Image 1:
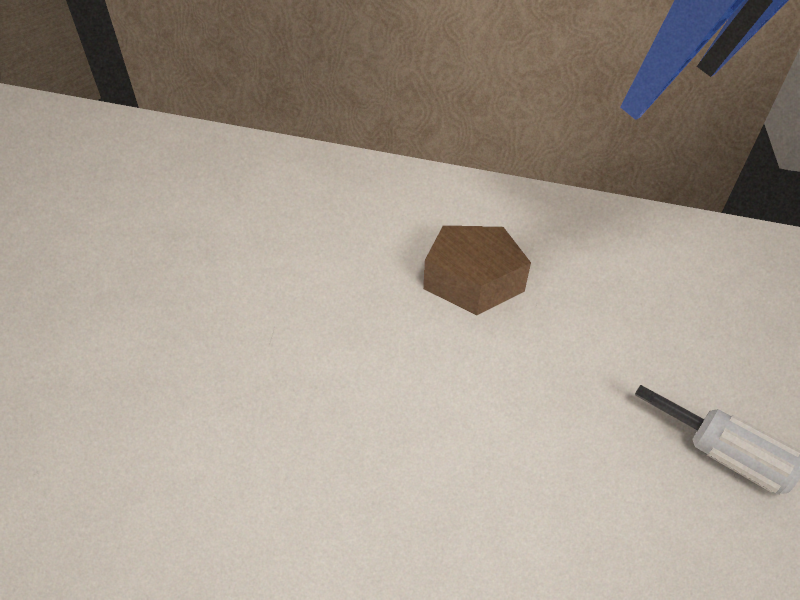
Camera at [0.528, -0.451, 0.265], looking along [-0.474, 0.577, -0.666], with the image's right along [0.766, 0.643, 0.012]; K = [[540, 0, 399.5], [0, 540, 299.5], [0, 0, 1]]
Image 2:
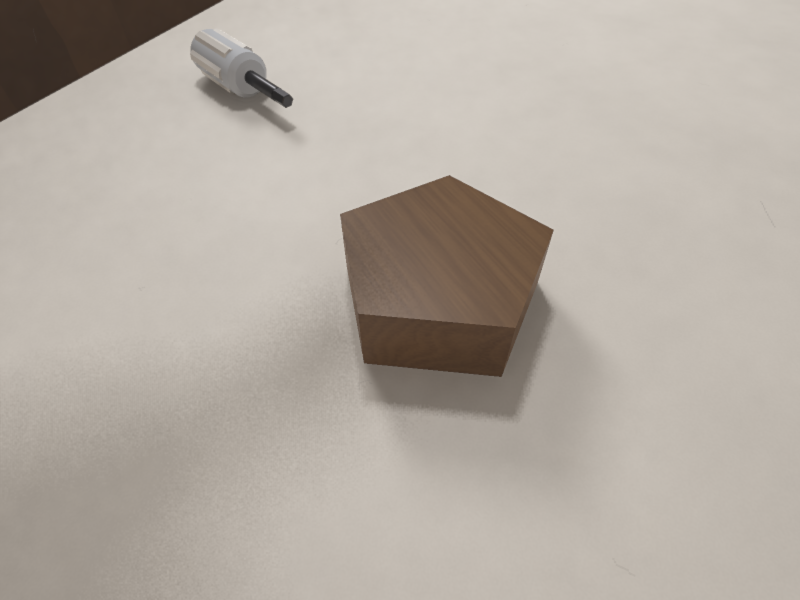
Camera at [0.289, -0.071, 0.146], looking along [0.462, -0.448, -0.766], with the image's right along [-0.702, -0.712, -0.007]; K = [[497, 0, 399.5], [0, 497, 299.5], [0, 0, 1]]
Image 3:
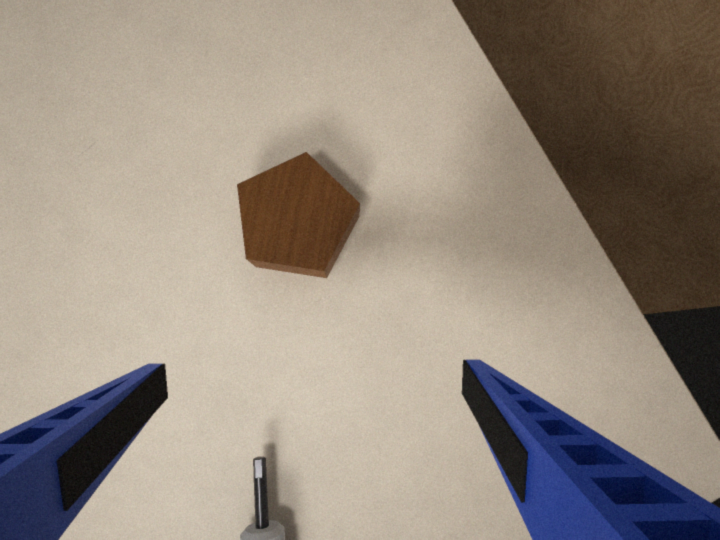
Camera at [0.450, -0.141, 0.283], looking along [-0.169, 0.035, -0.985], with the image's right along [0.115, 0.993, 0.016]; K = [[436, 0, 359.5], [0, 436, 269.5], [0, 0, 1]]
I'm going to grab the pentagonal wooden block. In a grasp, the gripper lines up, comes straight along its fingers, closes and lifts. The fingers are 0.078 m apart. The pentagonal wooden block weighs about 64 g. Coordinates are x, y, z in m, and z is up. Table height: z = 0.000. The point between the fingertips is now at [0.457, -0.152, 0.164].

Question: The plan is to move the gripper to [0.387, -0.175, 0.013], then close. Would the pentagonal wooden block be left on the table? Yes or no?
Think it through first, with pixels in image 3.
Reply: Open fingertips: [225, 253] and [349, 252]
Their height above the table: 0.013 m
Way in: clear.
The fingers overlap it by 0.018 m from their tips.
Width at the pads: 0.056 m
Once gripped, the pads press on it about 20° from head-on.
Weight: about 64 g
Center of mass: [297, 219]
The pads can hold that.
Answer: No

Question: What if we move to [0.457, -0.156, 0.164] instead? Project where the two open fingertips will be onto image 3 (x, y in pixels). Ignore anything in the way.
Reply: [152, 382] and [448, 378]

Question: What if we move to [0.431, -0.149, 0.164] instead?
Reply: [174, 282] and [458, 279]
